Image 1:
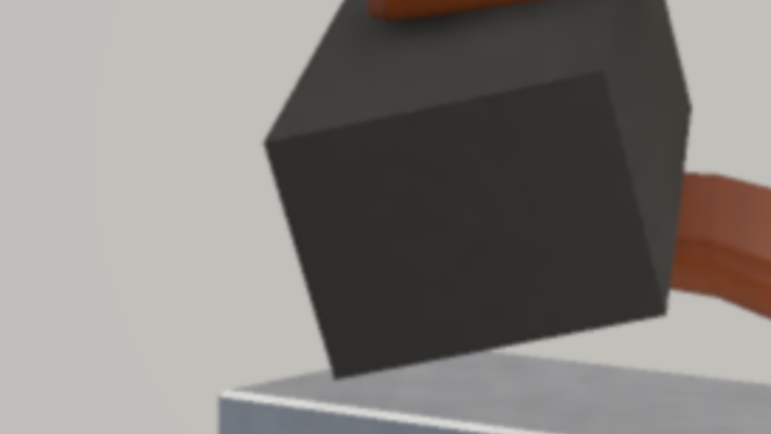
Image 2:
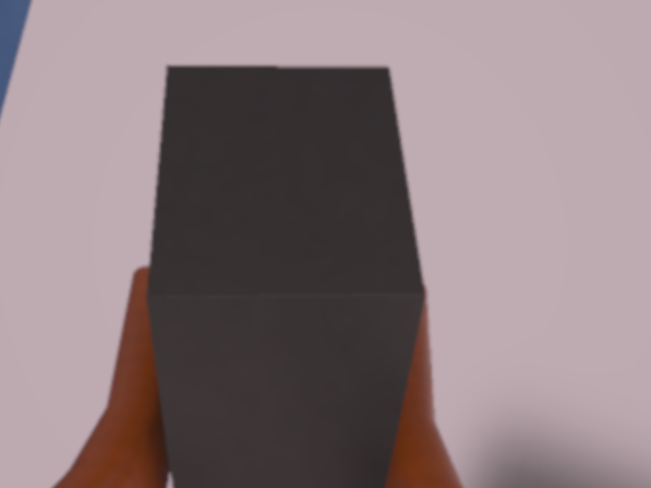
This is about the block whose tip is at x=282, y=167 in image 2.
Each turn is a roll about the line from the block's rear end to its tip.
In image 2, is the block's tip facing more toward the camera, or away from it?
toward
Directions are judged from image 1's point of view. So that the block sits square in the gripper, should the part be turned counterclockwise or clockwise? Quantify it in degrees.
clockwise, 4°
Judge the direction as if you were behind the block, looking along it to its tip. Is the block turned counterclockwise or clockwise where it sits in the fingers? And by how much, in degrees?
clockwise, 4°
